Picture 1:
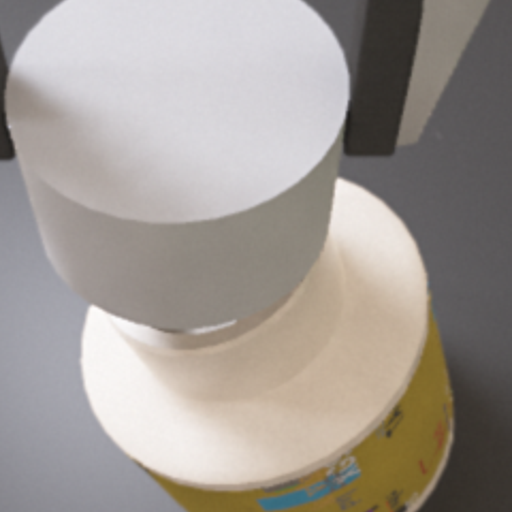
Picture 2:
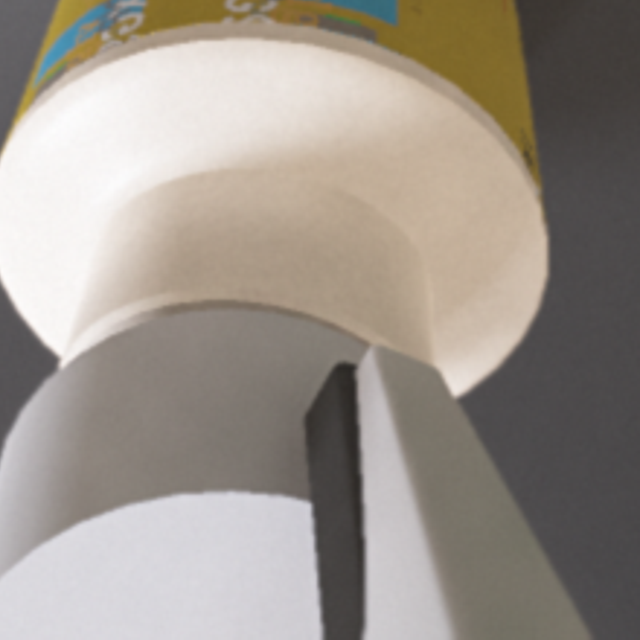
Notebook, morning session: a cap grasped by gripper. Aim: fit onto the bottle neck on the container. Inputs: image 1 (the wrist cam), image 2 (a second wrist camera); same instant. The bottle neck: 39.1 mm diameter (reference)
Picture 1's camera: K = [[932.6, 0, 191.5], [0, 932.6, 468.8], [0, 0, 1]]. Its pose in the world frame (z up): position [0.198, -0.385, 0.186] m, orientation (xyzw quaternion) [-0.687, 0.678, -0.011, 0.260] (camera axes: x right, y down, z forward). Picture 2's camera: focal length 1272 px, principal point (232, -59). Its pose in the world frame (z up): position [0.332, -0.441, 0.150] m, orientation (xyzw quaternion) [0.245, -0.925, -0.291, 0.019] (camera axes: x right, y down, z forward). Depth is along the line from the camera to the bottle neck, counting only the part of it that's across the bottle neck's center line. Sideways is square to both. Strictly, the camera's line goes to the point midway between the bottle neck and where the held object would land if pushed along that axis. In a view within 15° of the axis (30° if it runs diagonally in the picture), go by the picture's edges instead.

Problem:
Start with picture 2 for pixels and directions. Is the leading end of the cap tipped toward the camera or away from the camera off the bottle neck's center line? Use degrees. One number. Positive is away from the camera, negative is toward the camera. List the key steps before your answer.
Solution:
If it were straight, the cap would be seen about 58° from end-on
It's seen about 41° from end-on
Its rear end leans 58 - 41 = 17° toward the camera, so its leading end points away from the camera
=> 17
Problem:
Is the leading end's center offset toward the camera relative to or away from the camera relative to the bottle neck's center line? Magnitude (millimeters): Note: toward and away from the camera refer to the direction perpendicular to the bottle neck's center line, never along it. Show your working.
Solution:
Picture 2: leading end at (228, 509), bottle neck at (243, 426)
Picture 1: leading end at (184, 206), bottle neck at (204, 246)
Let g be the gap along the axis, d the offset away from picture 2's camera, and s the offset to the right in picture 2
s ≈ -0.5 mm
In picture 2 it looks 7.5 mm out along the axis: 0.81 g + 0.58 d = 7.5
In picture 1 it looks 0.4 mm across the axis (right is positive): -1.0 d - 0.08 s = 0.4
Solving: g = 9.5 mm, d = -0.4 mm
=> 0.4 mm toward
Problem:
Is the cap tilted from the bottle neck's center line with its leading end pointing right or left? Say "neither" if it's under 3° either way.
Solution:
left
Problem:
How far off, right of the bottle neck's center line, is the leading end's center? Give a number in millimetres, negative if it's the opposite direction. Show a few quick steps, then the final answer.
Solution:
Leading end at (228, 509), bottle neck at (243, 426)
Gap along the axis ≈ 9.5 mm
Pushed straight on, it lands at (238, 423)
Its miss has a component of 5.0 px left
Scale that way ≈ 9.86 px/mm
Offset = 5.0 / 9.86 = 0.5 mm
=> -0.5
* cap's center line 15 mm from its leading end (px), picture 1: (179, 133)
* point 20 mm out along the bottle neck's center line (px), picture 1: (158, 164)
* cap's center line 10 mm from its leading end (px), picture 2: (227, 591)
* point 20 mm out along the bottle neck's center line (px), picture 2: (220, 621)
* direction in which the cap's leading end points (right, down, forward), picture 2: [0.00, -0.29, 0.96]
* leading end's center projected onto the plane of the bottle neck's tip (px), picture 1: (205, 243)
